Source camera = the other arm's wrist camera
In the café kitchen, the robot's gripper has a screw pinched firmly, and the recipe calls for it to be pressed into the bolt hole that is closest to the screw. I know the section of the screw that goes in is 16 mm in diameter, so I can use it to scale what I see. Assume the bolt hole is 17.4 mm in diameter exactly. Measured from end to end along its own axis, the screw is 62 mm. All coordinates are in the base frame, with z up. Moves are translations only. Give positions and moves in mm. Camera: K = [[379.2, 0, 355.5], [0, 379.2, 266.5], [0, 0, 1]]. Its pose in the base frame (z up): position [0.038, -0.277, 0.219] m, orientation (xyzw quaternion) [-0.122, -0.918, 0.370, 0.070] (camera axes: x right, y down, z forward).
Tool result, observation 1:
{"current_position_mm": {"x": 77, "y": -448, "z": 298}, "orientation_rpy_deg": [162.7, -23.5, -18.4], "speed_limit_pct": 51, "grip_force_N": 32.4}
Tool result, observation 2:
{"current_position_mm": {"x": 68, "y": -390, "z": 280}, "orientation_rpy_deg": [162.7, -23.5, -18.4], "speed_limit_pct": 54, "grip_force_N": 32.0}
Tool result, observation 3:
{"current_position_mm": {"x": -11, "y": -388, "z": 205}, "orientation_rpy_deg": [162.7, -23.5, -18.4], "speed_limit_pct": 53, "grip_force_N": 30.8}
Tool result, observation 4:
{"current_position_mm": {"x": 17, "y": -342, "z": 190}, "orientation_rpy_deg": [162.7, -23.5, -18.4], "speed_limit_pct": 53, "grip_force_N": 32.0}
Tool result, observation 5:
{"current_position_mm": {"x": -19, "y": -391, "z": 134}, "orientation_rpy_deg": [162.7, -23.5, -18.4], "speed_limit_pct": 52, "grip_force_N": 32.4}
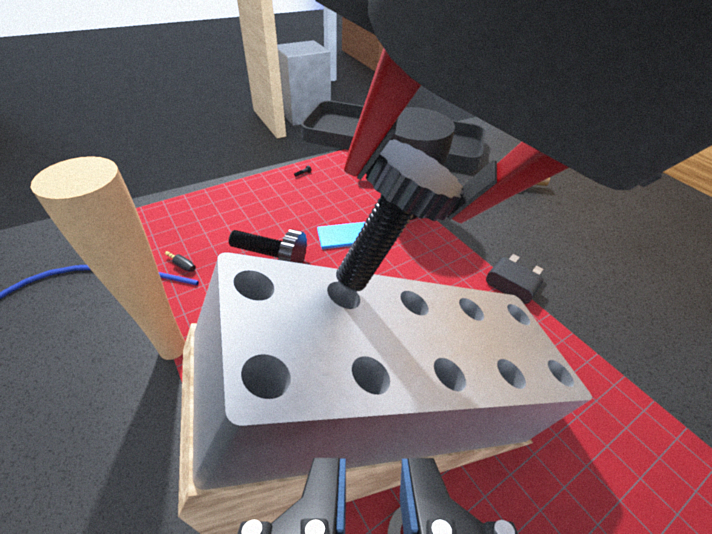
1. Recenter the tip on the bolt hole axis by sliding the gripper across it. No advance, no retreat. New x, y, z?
{"x": -18, "y": -388, "z": 134}
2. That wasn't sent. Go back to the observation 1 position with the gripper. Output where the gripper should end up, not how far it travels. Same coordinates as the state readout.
{"x": 77, "y": -448, "z": 298}
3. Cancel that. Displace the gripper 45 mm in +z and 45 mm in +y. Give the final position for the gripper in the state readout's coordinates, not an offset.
{"x": -19, "y": -346, "z": 179}
